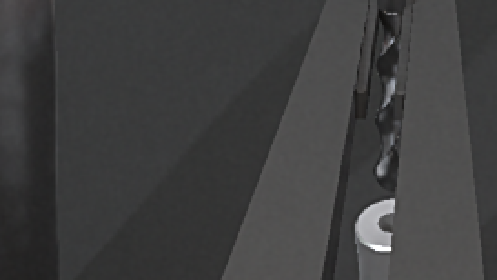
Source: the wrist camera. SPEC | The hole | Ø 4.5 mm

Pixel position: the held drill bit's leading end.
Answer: [386, 184]
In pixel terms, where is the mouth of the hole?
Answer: [391, 222]
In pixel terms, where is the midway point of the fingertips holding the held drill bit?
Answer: [392, 4]
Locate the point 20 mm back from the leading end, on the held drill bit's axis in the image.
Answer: [389, 83]
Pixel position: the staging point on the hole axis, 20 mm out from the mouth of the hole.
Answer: [383, 116]
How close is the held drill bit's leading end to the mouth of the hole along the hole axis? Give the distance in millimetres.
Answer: 7.2 mm
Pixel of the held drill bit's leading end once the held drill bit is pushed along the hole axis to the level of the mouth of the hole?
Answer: [389, 221]
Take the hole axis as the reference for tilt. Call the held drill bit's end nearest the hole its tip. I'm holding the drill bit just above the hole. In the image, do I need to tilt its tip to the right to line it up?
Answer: Yes
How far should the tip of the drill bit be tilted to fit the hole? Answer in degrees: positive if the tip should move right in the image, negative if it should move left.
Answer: +5°
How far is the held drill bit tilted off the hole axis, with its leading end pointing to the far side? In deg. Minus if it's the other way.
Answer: +7
